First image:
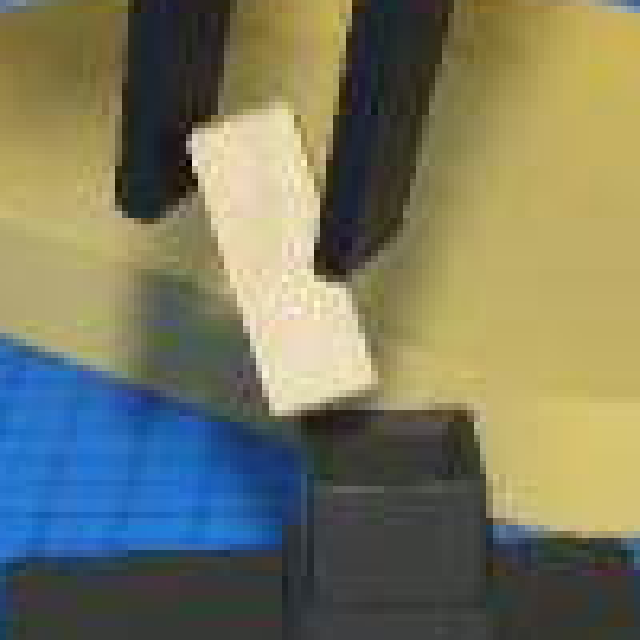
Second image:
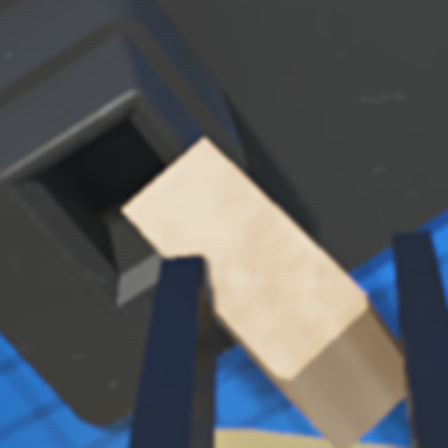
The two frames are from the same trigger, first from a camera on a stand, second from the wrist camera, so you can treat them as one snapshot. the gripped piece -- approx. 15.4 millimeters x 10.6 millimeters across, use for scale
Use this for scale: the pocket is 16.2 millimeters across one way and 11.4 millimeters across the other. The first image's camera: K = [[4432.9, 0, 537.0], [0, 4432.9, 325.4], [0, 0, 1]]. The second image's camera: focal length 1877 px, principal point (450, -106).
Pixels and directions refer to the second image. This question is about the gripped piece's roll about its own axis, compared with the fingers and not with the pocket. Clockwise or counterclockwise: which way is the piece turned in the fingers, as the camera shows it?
counterclockwise
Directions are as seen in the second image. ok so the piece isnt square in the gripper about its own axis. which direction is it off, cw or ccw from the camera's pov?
ccw
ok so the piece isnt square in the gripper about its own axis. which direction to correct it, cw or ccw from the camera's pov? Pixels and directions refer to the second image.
cw
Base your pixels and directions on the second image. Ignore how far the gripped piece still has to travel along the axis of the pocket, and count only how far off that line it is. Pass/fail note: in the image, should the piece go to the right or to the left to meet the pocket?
To the left
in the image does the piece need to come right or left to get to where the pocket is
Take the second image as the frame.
left
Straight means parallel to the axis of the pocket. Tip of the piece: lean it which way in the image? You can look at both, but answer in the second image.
Right
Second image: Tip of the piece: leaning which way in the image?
Left
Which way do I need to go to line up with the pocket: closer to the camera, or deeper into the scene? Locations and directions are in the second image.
Deeper into the scene.
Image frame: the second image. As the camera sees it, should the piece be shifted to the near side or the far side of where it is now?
the far side
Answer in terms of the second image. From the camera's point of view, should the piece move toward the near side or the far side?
Toward the far side.
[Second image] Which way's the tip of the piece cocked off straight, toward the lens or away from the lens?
Toward
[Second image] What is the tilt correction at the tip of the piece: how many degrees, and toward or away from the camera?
8° away from the camera
